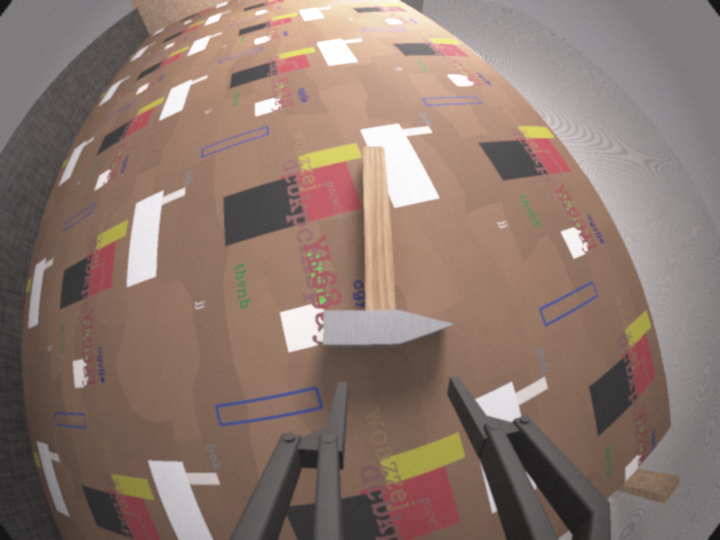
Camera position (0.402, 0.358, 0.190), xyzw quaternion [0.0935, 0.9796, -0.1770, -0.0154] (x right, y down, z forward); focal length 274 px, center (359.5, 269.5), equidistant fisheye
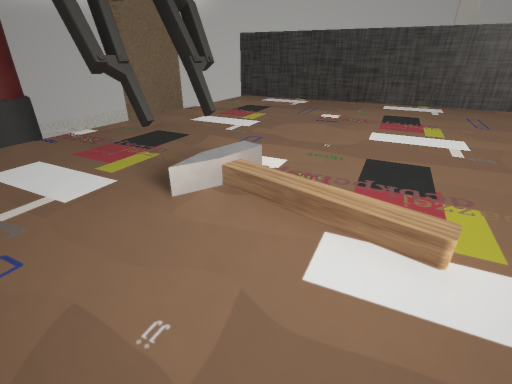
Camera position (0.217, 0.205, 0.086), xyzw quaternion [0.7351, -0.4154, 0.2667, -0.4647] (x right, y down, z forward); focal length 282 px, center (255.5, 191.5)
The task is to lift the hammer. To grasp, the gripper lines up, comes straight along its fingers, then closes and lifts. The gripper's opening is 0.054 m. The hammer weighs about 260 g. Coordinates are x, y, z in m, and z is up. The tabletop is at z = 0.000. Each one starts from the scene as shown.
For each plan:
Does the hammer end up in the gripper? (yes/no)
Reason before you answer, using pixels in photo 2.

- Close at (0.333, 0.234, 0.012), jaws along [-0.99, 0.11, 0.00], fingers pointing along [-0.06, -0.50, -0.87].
Open fingertips: (298, 258) and (346, 208)
Their height above the table: 0.012 m
Way in: a finger hits the hammer at (335, 195).
Answer: no

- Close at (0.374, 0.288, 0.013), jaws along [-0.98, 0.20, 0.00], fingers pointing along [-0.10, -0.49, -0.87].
Open fingertips: (239, 191) and (291, 168)
Their height above the table: 0.013 m
Way in: clear.
The fingers overlap it by 0.007 m from their tips.
Width at the pads: 0.018 m
Once gripped, the pads press on it head-on.
Weight: about 260 g
Center of mass: (232, 167)
The pads can hold that.
Answer: yes

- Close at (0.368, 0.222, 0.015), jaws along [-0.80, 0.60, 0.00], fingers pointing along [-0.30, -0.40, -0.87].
Open fingertips: (328, 211) and (405, 194)
Their height above the table: 0.015 m
Way in: clear.
The fingers overlap it by 0.004 m from their tips.
They meet a corner or a slope.
That's too steep for friction to hold.
Answer: no

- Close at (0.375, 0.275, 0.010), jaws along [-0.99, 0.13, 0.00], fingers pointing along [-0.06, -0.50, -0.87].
Open fingertips: (262, 199) and (306, 174)
Their height above the table: 0.010 m
Way in: clear.
The fingers overlap it by 0.010 m from their tips.
Width at the pads: 0.019 m
Once gripped, the pads press on it head-on.
Weight: about 260 g
Center of mass: (232, 167)
The pads can hold that.
Answer: yes

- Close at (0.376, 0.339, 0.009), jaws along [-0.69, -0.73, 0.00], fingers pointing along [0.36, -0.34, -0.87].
Open fingertips: (207, 158) and (217, 181)
Their height above the table: 0.009 m
Way in: clear.
The fingers overlap it by 0.017 m from their tips.
Width at the pads: 0.028 m
Once gripped, the pads press on it about 5° from head-on.
Weight: about 260 g
Center of mass: (232, 167)
The pads can hold that.
Answer: yes

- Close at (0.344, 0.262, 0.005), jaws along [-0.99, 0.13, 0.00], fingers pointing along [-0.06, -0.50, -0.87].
Open fingertips: (253, 238) and (306, 200)
Their height above the table: 0.005 m
Way in: a finger hits the hammer at (294, 178).
Answer: no
